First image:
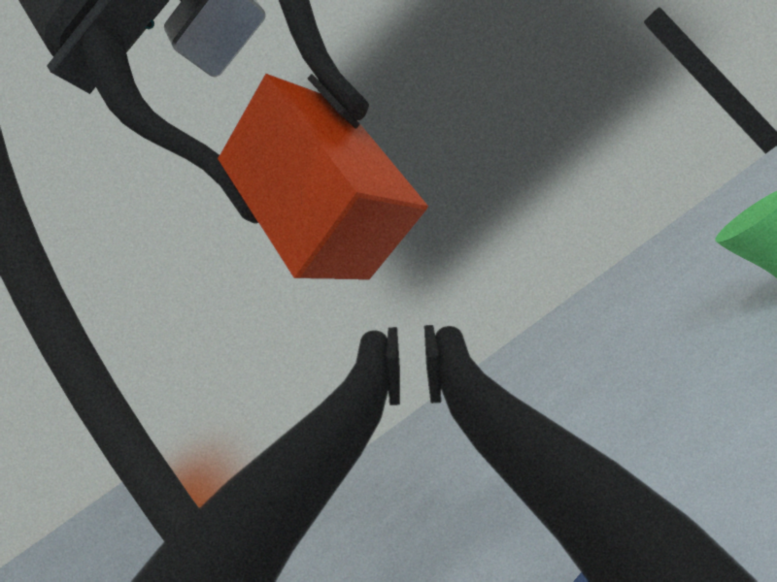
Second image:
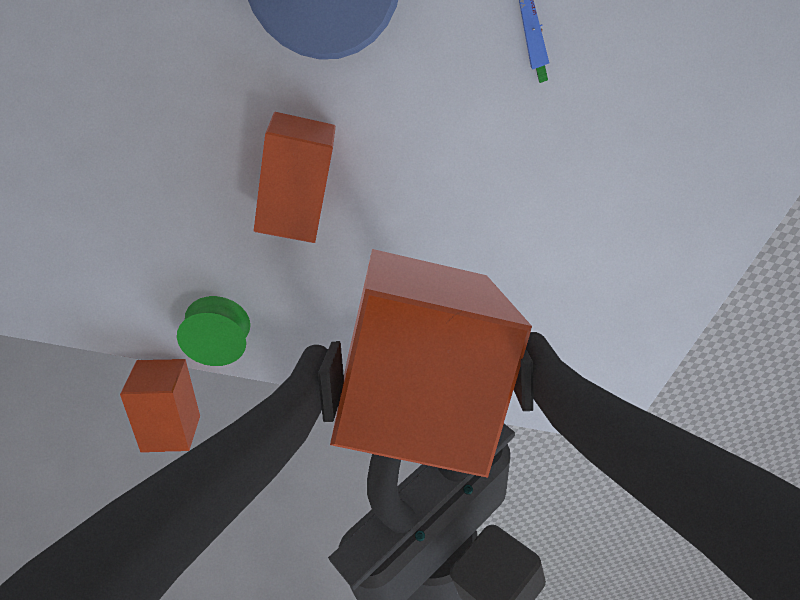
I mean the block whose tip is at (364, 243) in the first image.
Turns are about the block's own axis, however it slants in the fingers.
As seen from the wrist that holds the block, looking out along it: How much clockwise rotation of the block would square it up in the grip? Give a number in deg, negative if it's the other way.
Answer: -17
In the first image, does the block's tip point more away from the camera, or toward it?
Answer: Toward
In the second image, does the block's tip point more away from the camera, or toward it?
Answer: Away
